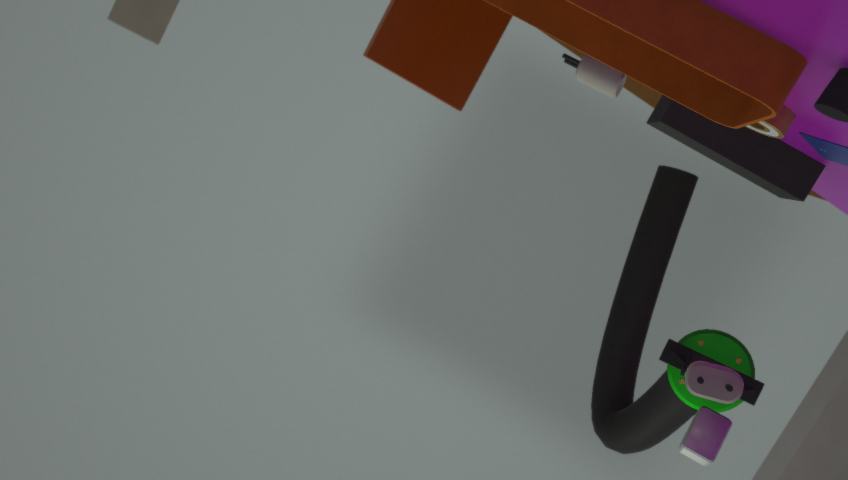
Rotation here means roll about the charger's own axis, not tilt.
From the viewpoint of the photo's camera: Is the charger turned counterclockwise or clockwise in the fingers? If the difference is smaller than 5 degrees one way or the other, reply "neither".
counterclockwise
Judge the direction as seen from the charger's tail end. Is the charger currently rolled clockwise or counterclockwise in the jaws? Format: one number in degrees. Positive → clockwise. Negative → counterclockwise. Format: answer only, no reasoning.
12
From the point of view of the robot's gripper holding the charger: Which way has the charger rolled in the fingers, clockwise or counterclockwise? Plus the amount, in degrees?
12 degrees clockwise
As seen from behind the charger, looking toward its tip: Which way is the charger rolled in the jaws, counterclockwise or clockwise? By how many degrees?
12 degrees clockwise
